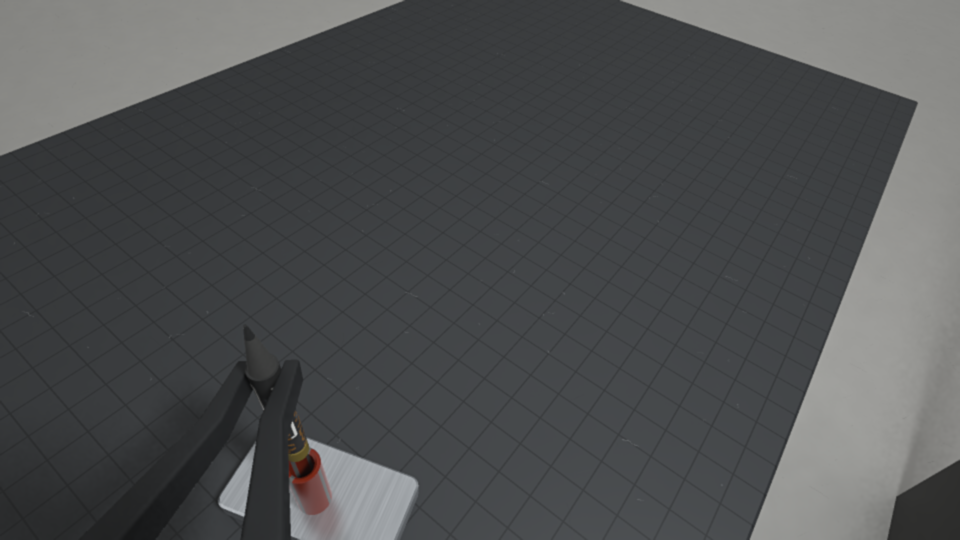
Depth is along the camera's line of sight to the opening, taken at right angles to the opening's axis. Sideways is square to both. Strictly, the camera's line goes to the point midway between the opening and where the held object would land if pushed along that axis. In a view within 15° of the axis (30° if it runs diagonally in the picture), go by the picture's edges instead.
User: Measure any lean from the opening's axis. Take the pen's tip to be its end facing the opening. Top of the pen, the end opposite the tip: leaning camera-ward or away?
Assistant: Camera-ward
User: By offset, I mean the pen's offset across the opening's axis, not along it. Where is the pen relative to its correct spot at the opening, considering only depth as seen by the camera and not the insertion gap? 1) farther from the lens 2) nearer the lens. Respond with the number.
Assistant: 1
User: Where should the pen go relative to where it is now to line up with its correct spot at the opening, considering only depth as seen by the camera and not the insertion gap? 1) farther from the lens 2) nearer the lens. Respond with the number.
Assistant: 2
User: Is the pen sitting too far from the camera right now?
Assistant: Yes
